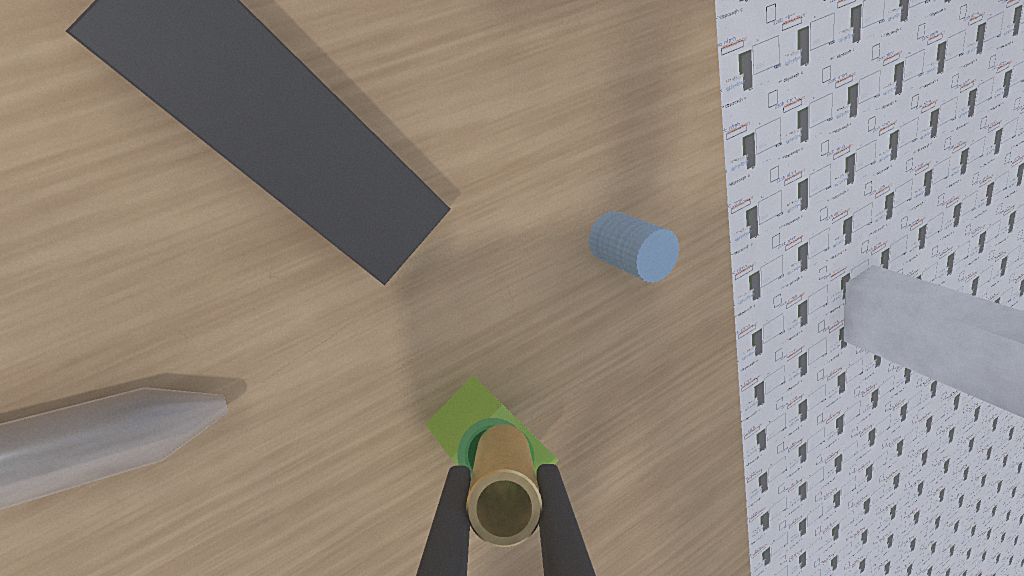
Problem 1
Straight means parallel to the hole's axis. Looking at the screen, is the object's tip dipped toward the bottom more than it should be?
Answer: No
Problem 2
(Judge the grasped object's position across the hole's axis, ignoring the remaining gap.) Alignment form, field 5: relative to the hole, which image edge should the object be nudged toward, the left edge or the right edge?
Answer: Left edge
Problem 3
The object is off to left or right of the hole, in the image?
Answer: Right
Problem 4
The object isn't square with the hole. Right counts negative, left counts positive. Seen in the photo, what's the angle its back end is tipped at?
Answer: -8°
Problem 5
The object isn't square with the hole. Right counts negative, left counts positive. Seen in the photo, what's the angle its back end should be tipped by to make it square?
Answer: 8°
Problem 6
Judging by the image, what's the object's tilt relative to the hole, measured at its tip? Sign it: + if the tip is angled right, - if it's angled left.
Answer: -8°
